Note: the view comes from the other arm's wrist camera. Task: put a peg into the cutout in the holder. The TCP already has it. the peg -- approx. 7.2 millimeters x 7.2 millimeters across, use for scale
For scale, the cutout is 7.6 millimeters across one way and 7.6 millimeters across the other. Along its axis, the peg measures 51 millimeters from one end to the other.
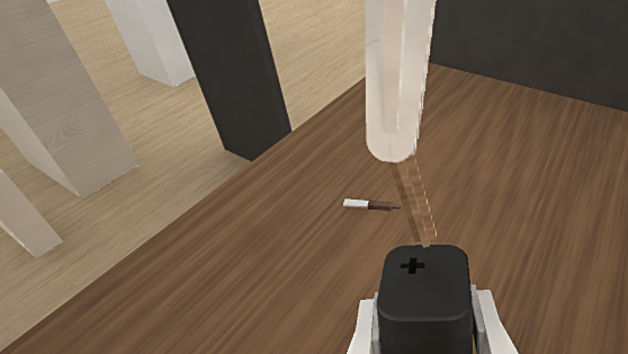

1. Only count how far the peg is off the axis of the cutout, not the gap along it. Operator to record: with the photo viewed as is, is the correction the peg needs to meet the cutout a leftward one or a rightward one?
Leftward

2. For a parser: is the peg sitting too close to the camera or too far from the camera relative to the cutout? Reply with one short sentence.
It is too far from the camera.

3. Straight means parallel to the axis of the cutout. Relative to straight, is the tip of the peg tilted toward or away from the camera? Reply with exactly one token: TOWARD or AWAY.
AWAY

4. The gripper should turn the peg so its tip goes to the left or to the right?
So the tip goes to the left.
